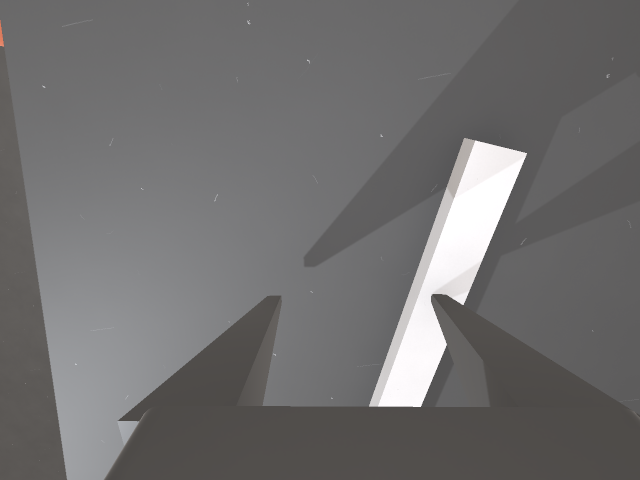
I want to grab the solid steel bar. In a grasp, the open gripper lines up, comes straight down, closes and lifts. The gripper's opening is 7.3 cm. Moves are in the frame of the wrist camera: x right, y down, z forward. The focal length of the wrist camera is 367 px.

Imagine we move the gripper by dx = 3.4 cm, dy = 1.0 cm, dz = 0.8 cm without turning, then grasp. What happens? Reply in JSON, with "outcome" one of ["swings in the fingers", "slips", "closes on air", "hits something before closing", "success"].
{"outcome": "success"}

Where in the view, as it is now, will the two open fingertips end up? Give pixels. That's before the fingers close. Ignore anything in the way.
[349, 315] and [493, 315]

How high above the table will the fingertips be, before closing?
0.9 cm

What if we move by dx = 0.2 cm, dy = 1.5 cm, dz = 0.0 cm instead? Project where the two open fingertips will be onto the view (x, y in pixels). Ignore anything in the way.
[286, 329] and [435, 329]

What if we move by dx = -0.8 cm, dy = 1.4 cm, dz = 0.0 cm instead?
[265, 327] and [414, 326]
